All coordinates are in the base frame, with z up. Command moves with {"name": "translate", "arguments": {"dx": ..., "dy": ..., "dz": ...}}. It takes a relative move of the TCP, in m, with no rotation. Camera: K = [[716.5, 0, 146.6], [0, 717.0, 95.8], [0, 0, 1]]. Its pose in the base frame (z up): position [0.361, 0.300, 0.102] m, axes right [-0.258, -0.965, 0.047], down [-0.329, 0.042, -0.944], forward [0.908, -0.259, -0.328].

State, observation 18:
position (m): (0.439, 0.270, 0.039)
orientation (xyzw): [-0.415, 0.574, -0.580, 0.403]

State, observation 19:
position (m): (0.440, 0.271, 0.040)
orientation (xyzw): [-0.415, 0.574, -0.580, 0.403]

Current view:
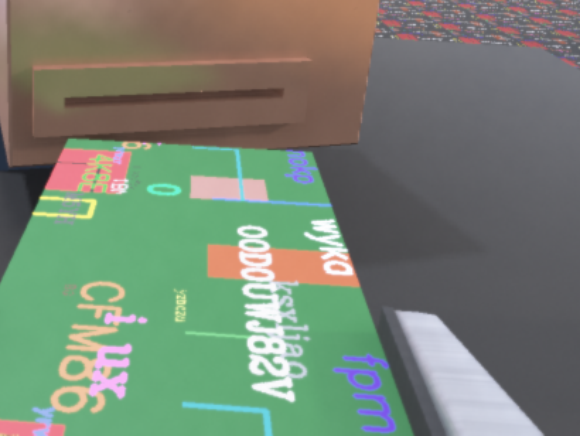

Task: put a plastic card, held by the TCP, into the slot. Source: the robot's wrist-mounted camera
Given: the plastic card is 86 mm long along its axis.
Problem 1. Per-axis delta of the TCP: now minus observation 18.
(0.001, 0.001, 0.001)
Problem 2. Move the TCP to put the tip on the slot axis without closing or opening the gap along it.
{"name": "translate", "arguments": {"dx": 0.000, "dy": -0.003, "dz": 0.005}}
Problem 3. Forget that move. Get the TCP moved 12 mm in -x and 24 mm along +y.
{"name": "translate", "arguments": {"dx": -0.012, "dy": 0.024, "dz": 0.000}}
